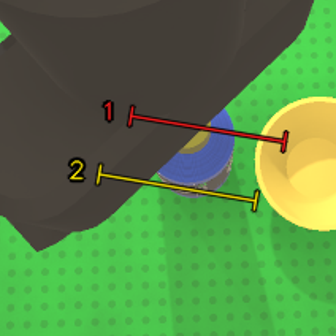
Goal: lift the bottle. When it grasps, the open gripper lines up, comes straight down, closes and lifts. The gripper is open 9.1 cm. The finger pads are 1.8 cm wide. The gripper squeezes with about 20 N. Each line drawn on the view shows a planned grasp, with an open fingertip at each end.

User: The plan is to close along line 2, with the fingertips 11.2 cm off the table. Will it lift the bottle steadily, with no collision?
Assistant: No
